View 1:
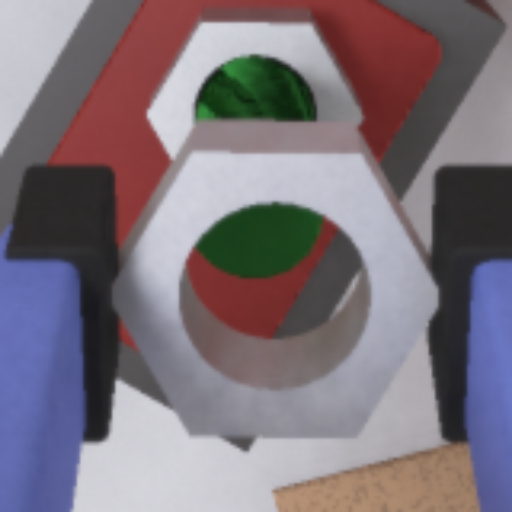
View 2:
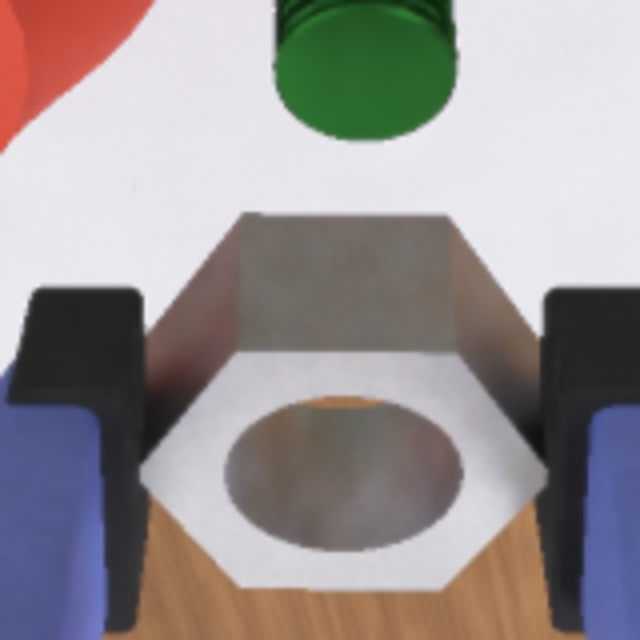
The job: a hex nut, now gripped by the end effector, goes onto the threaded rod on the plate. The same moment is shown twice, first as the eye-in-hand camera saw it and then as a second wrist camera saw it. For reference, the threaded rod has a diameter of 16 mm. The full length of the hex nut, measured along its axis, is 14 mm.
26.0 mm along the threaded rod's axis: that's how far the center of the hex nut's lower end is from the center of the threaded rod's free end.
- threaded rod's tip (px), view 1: [253, 211]
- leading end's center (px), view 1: [273, 252]
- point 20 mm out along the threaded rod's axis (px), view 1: [252, 264]
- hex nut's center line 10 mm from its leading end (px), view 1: [274, 284]
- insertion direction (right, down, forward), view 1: [0.00, -0.10, 1.00]
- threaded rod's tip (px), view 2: [365, 78]
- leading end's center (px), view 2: [342, 333]
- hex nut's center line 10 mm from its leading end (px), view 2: [343, 436]
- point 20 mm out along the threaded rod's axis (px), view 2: [369, 249]
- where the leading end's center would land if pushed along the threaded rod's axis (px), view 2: [340, 104]
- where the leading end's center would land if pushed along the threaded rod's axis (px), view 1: [272, 185]
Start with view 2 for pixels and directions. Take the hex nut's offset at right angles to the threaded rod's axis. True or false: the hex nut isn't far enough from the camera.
False
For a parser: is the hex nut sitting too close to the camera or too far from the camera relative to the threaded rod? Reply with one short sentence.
It is too far from the camera.
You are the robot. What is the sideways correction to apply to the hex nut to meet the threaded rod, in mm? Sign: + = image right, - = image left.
+2.1 mm
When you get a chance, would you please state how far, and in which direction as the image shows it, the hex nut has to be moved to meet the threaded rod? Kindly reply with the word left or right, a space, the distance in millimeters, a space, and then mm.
right 2.1 mm
